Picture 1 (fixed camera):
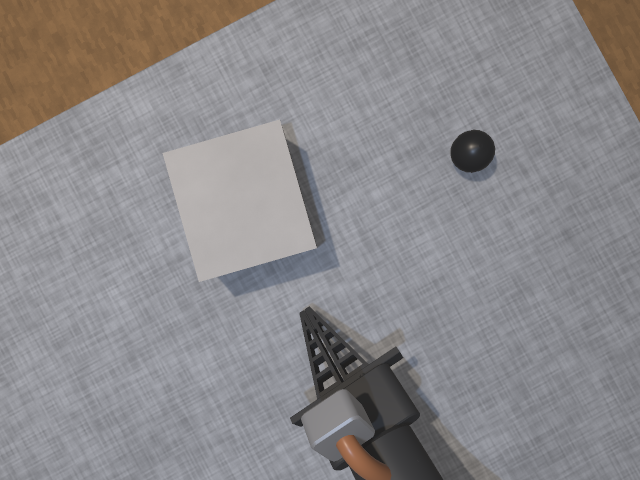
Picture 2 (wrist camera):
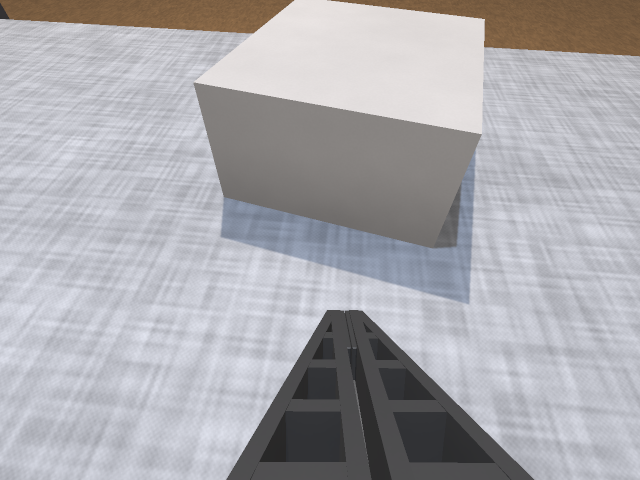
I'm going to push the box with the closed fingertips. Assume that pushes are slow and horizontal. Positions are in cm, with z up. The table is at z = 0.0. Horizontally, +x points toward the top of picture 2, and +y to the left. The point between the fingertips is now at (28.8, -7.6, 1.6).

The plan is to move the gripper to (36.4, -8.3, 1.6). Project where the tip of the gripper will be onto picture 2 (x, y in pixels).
(352, 179)

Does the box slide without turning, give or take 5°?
Yes.

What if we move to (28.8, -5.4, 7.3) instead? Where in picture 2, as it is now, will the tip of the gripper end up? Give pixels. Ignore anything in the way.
(257, 198)

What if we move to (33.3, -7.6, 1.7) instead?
(339, 223)
